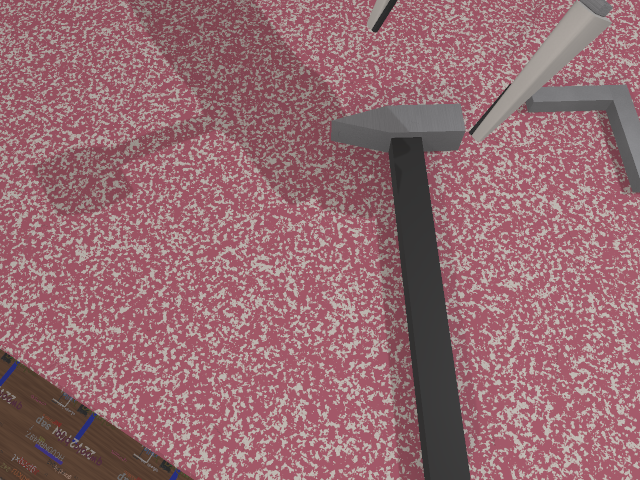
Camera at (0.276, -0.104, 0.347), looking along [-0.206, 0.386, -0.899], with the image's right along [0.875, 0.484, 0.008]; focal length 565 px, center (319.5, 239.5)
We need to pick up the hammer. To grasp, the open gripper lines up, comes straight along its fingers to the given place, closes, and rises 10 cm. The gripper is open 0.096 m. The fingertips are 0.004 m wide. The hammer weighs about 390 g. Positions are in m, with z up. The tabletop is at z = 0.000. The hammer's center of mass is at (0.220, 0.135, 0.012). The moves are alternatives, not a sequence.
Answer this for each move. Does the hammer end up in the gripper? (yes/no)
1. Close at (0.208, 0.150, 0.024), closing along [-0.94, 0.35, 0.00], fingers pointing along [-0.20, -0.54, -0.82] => no
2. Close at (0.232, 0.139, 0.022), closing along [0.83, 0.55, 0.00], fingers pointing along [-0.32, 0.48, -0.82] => no
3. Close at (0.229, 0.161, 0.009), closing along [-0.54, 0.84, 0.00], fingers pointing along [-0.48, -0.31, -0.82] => yes
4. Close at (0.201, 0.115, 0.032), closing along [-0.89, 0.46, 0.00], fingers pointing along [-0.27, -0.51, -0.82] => no
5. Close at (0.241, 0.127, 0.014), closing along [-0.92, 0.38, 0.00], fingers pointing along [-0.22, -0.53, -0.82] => no
